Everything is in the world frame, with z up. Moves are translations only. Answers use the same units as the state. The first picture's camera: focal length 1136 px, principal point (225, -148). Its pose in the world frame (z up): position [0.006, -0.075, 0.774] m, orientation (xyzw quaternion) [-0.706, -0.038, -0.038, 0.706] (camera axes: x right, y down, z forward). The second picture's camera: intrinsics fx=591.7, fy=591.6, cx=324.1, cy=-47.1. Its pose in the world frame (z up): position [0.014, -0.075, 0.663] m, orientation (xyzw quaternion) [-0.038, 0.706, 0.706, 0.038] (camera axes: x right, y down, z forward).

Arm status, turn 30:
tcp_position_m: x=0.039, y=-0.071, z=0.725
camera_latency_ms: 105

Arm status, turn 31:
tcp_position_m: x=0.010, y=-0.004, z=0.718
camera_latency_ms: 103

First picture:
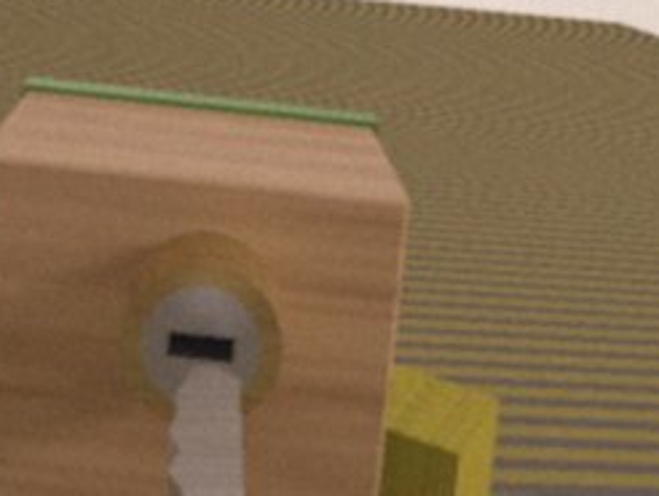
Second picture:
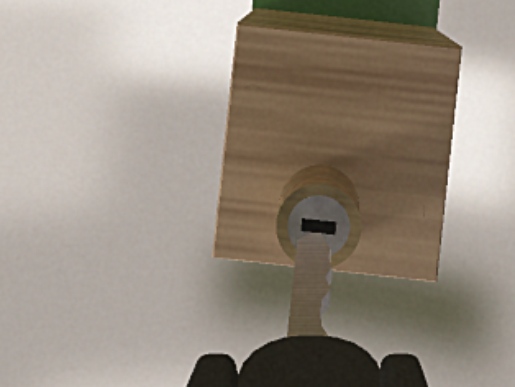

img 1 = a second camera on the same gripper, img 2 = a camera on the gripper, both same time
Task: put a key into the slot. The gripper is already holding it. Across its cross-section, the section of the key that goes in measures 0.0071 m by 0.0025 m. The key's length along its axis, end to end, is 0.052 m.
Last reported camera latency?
103 ms
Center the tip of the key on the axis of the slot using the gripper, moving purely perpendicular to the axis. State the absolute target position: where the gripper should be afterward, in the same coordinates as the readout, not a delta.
x=0.009, y=-0.004, z=0.718
